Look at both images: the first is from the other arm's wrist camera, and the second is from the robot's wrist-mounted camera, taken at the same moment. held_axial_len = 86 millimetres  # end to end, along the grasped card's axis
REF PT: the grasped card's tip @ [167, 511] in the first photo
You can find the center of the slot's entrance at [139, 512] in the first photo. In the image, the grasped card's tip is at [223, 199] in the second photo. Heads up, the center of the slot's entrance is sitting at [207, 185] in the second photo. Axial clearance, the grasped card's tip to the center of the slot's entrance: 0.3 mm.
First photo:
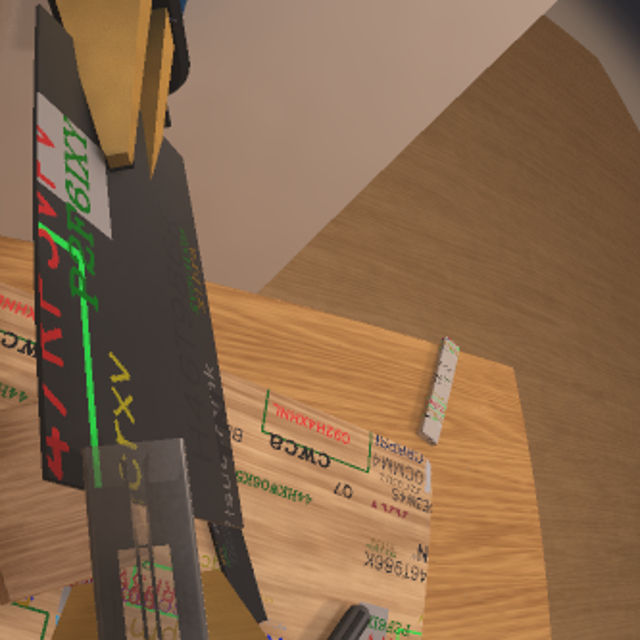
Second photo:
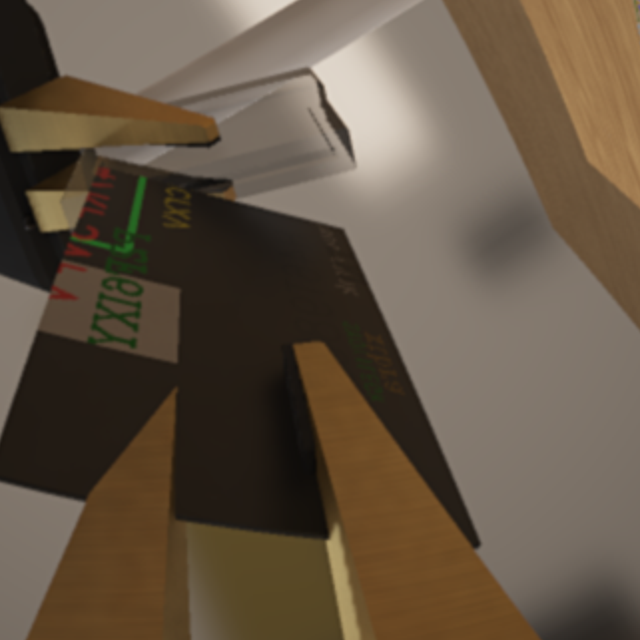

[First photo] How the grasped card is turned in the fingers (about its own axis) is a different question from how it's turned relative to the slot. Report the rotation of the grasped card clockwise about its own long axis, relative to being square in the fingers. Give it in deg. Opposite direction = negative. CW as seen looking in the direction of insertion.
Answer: 21

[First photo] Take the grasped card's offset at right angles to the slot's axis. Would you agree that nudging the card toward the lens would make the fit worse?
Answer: No

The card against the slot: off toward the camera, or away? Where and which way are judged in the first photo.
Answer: away

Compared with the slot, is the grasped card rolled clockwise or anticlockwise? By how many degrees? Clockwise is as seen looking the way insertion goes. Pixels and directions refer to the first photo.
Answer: 31° clockwise

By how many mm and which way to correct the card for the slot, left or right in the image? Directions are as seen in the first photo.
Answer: 3.9 mm left

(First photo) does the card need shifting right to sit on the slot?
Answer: no
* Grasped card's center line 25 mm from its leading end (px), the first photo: [148, 352]
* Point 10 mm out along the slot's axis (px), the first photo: [133, 444]
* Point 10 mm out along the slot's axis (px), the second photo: [208, 204]
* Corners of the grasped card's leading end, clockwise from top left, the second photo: [105, 167], [337, 226], [336, 230], [104, 170]
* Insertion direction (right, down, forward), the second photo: [-0.07, -0.37, 0.93]
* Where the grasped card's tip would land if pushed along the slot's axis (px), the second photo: [223, 199]
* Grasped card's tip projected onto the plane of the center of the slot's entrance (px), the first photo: [168, 513]

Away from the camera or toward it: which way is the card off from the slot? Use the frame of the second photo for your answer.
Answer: away

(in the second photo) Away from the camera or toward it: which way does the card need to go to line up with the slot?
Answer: toward
